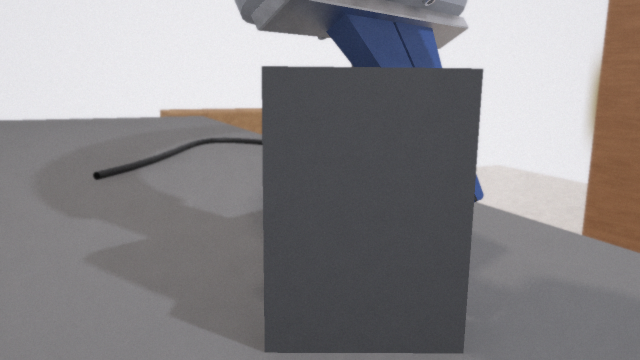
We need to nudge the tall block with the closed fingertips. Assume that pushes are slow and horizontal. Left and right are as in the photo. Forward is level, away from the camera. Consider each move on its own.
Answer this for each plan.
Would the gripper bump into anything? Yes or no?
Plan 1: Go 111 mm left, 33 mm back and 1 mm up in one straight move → Yes
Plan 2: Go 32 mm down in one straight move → Yes
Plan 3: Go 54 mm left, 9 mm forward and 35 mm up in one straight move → No
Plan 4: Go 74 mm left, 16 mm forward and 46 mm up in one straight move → No
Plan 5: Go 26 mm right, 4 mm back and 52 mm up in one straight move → No
